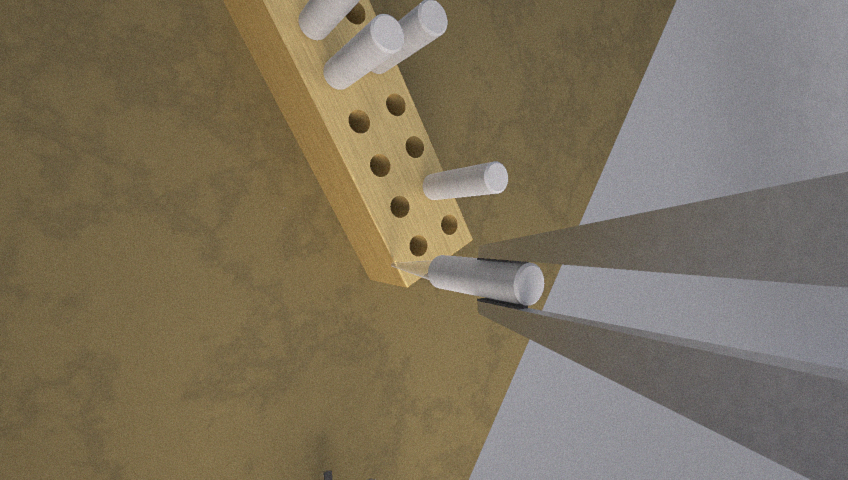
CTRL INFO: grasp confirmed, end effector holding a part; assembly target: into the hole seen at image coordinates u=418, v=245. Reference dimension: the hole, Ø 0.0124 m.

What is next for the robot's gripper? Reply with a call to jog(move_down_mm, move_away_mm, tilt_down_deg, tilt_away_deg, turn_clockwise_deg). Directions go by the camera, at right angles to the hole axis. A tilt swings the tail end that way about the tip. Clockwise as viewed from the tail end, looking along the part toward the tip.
jog(-11.8, 16.4, 0, 0, 0)
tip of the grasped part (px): x=392, y=264
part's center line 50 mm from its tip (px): x=447, y=272
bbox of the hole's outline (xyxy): [409, 235, 427, 256]
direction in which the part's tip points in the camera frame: [-0.55, -0.02, 0.84]
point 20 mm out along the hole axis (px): x=438, y=246
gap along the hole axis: 2 mm
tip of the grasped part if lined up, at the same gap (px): x=420, y=245
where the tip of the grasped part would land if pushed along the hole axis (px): x=391, y=264
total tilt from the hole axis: 0°
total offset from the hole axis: 20 mm
